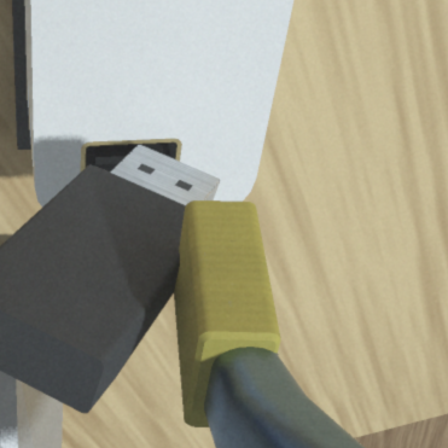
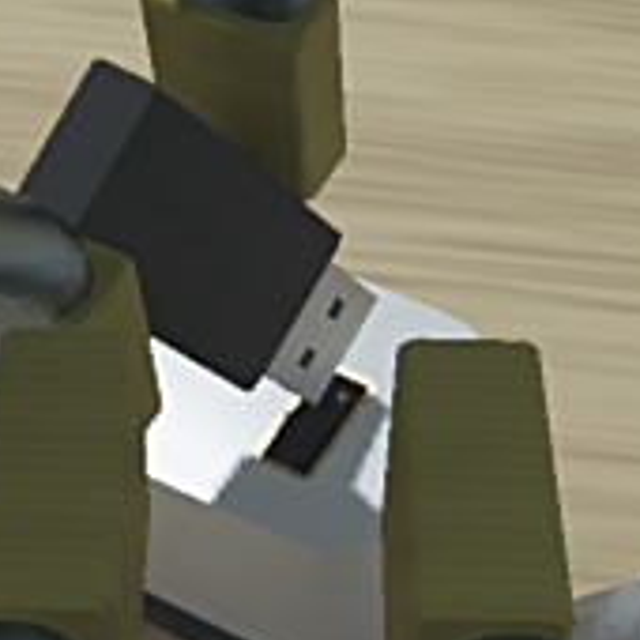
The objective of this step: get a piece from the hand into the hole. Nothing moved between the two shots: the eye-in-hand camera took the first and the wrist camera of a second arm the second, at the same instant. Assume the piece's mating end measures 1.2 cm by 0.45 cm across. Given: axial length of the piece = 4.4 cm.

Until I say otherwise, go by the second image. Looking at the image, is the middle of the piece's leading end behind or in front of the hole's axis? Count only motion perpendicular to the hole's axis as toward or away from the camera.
behind
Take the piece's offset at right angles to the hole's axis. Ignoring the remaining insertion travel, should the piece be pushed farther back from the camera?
No.
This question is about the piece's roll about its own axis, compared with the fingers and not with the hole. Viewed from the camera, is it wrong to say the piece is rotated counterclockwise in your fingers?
Yes
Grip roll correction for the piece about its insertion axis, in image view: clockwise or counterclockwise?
counterclockwise
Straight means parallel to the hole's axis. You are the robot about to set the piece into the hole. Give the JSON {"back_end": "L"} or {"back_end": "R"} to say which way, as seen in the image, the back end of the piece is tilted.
{"back_end": "L"}
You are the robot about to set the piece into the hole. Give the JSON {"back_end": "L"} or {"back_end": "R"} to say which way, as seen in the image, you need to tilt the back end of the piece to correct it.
{"back_end": "R"}
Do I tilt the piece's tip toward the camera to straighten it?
Yes.
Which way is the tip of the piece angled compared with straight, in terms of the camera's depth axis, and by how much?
Away from the camera, 21°
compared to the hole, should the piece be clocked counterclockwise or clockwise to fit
counterclockwise
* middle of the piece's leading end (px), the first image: (174,174)
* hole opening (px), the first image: (130,158)
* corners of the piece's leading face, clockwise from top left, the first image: (138,143), (221,178), (211,206), (130,171)
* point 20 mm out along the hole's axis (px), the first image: (152,262)
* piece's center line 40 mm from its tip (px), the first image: (38,331)
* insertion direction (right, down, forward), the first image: [-0.08, -0.70, 0.71]
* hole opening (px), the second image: (315,420)
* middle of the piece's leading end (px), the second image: (330,343)
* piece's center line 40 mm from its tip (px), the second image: (99,180)
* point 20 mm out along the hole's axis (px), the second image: (315,275)
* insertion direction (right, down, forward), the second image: [0.03, 0.63, 0.77]
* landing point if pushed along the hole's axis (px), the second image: (330,379)
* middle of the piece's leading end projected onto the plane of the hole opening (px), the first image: (168,149)
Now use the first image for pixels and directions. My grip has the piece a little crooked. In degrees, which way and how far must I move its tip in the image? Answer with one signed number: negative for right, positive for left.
25°
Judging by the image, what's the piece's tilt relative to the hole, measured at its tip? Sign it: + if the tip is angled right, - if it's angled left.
25°
